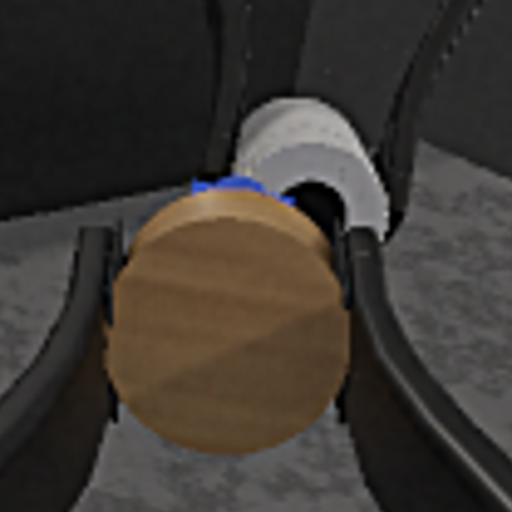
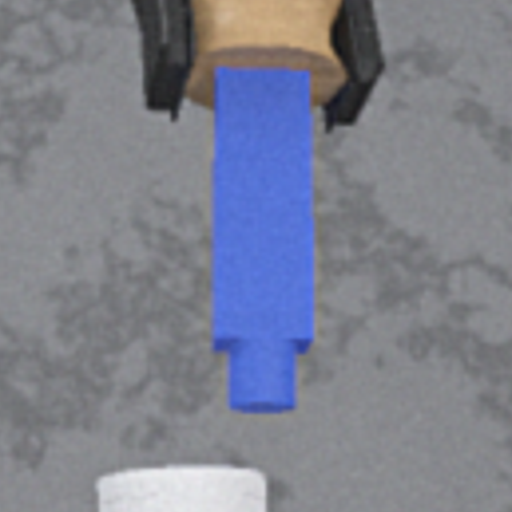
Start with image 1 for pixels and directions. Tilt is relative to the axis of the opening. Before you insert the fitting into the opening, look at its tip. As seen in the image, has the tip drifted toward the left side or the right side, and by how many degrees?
The right side, 2 degrees

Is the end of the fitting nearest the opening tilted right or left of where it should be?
right

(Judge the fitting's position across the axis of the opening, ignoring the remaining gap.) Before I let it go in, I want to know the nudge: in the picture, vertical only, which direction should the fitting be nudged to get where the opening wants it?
Down

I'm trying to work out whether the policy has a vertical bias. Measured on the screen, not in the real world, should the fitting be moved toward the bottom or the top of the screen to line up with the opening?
Bottom

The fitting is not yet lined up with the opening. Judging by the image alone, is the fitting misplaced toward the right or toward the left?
Toward the left

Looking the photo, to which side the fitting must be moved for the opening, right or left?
Right
